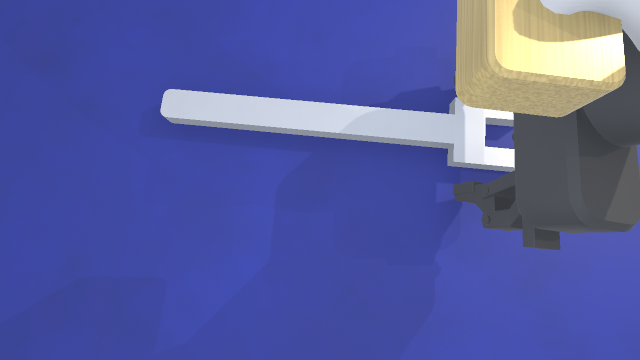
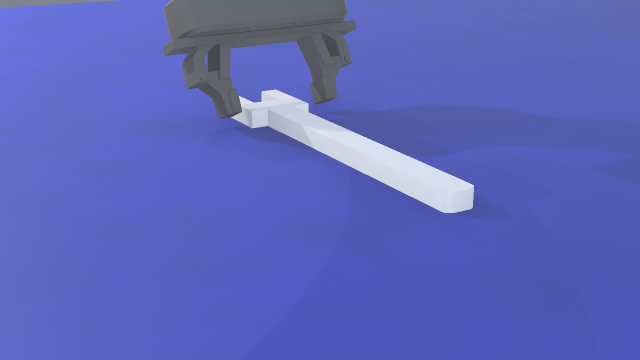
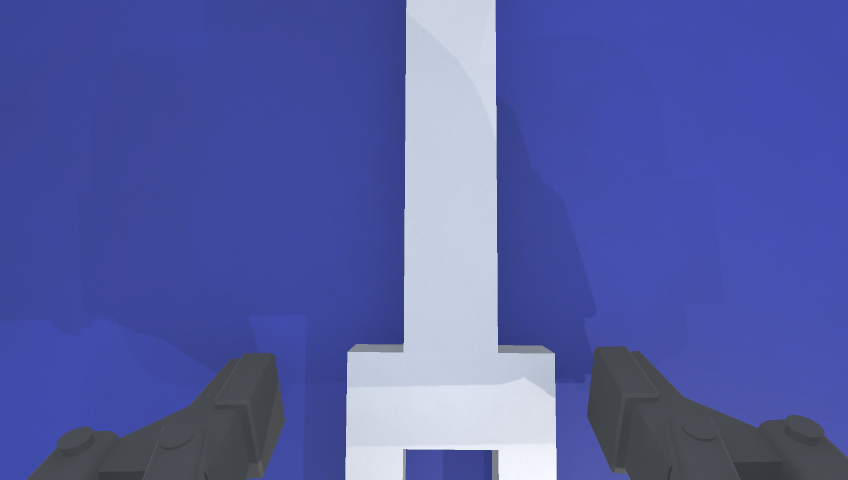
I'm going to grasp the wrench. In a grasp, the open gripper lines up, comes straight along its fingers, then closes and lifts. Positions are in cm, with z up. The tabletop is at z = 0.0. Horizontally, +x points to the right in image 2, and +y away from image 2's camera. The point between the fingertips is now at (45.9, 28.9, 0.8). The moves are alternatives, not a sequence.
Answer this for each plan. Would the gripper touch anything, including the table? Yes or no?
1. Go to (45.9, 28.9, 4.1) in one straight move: No
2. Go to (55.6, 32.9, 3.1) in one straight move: Yes
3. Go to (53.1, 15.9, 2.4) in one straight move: No
